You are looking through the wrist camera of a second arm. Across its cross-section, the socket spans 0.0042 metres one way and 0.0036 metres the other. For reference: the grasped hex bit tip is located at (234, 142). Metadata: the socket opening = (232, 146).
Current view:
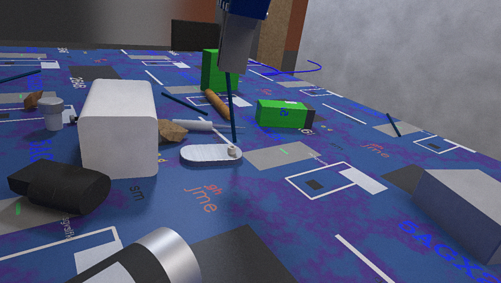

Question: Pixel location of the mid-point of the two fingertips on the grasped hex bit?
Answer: (230, 69)
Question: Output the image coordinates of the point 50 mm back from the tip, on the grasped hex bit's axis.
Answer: (228, 83)
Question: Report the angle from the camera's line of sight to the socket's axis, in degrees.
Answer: 63°
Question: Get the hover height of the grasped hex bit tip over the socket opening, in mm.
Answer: 4.1 mm
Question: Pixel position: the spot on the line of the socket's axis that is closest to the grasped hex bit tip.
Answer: (232, 142)
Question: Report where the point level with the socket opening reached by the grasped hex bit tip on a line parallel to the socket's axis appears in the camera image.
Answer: (234, 146)
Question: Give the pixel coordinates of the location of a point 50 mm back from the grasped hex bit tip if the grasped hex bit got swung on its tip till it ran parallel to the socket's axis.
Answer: (242, 84)
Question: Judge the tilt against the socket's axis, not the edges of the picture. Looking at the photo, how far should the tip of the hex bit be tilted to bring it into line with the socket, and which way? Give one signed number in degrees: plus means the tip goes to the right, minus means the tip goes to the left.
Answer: -12°
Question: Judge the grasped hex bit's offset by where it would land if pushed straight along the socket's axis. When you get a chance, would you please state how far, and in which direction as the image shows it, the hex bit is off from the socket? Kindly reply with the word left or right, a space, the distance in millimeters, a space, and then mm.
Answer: right 1.9 mm
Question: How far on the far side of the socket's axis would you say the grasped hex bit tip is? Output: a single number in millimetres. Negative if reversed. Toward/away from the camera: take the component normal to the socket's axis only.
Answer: 1.1
